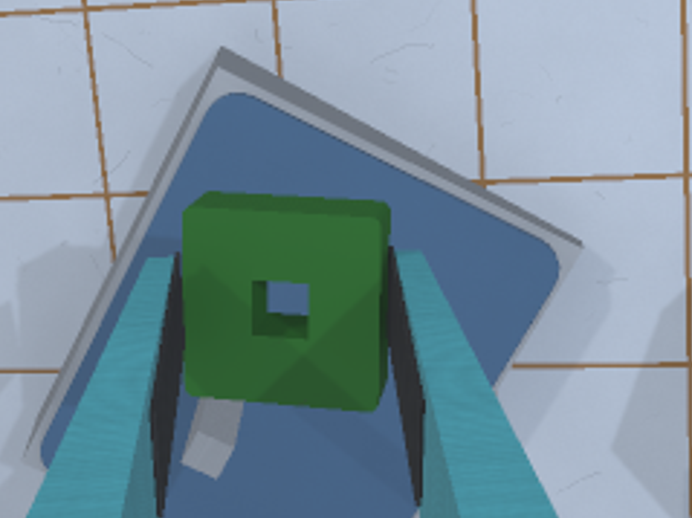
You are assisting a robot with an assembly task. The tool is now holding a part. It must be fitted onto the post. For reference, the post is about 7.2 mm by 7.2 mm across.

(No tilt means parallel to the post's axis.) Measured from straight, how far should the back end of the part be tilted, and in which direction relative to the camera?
3°, away from the camera

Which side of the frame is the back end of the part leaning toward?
Left

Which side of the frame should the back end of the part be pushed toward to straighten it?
Right

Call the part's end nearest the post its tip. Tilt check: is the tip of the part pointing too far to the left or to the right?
right

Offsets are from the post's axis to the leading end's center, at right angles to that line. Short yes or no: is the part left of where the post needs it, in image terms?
No

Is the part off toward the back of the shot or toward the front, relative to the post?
Toward the front

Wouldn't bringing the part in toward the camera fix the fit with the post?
No

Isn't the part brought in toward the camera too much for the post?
Yes

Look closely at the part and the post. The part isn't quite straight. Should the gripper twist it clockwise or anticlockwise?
clockwise

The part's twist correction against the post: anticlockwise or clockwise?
The twist correction is clockwise.
